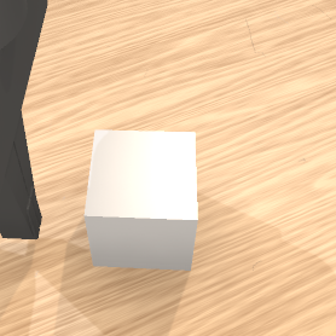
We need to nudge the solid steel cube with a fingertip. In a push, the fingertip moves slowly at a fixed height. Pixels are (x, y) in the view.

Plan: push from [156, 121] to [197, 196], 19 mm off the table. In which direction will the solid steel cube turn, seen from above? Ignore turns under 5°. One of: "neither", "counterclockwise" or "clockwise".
clockwise
